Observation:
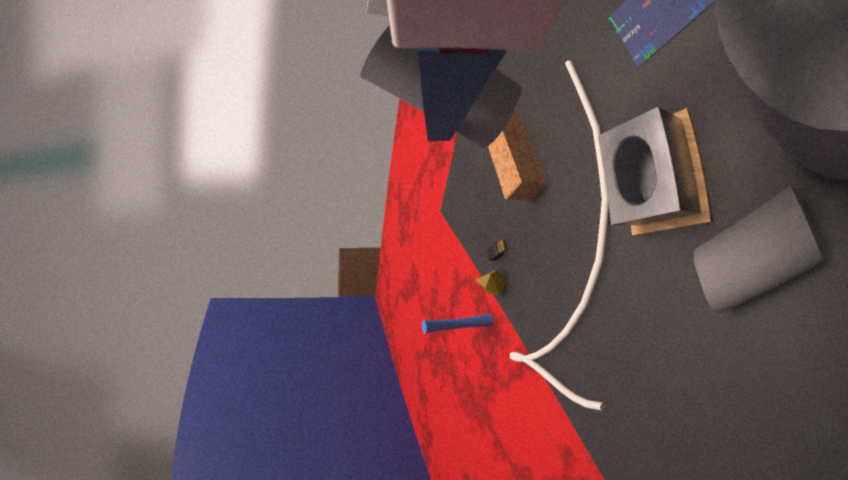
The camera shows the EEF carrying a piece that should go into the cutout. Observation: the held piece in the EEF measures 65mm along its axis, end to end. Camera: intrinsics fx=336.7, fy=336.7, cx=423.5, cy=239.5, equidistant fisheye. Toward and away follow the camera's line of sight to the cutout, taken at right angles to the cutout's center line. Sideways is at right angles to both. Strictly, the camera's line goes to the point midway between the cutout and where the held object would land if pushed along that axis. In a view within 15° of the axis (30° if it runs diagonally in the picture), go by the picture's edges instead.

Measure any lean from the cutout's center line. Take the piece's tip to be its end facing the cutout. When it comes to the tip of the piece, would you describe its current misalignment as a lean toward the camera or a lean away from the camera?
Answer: Toward
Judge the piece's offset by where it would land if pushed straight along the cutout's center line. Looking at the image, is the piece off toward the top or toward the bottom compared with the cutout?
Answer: It's off toward the top of the image.
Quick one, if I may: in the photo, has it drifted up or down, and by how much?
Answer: Up, 13.2 mm
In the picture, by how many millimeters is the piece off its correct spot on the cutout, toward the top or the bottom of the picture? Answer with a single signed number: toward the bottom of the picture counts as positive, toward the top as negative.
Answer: -13.2 mm
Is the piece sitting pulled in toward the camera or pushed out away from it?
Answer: Pushed out away from the camera, 19.2 mm.
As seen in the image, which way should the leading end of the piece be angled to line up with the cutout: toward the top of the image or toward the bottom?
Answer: top
